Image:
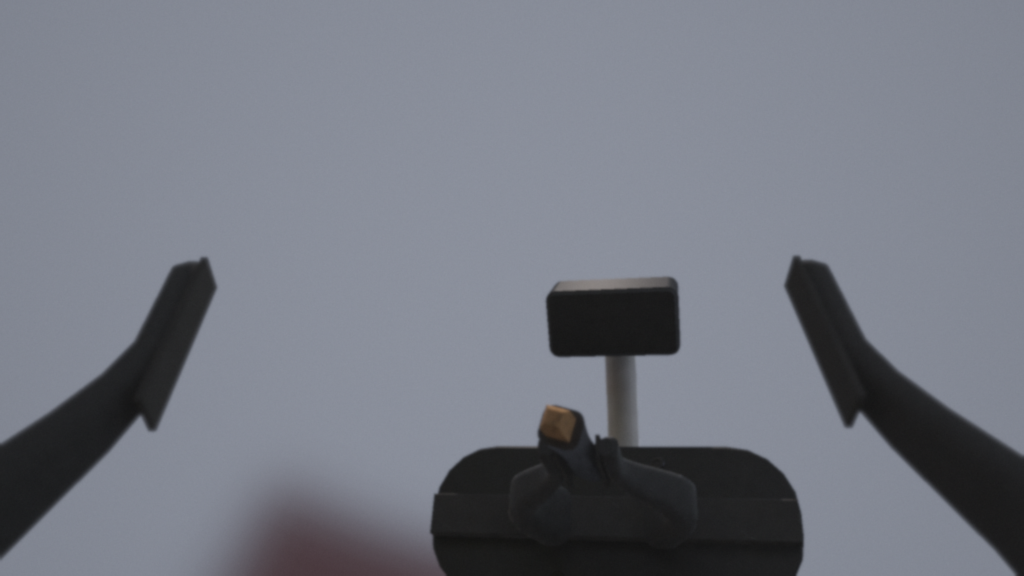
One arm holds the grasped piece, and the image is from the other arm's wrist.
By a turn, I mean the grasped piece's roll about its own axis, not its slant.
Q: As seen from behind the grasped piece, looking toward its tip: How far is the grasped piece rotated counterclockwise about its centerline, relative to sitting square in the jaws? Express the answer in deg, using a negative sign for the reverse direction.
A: 16

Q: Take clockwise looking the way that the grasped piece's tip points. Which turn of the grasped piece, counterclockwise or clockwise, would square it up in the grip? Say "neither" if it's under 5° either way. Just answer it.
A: clockwise

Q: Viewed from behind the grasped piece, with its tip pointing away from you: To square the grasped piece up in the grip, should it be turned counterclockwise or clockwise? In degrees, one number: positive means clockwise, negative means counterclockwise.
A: 16

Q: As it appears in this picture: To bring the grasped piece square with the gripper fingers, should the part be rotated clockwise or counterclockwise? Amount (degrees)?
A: counterclockwise, 16°
